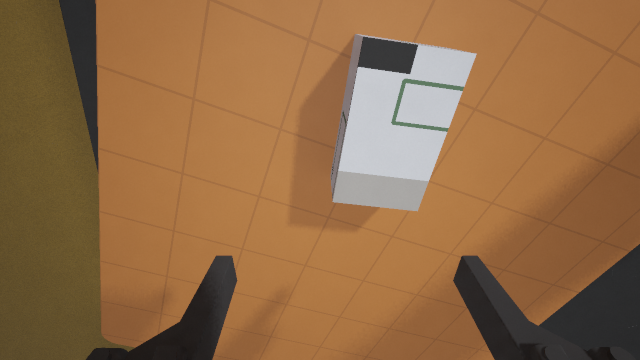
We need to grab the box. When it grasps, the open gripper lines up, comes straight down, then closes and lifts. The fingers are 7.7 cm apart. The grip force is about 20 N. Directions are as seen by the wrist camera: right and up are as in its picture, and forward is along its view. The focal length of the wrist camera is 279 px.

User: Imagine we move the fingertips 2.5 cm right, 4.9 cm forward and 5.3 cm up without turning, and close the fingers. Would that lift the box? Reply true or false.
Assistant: true
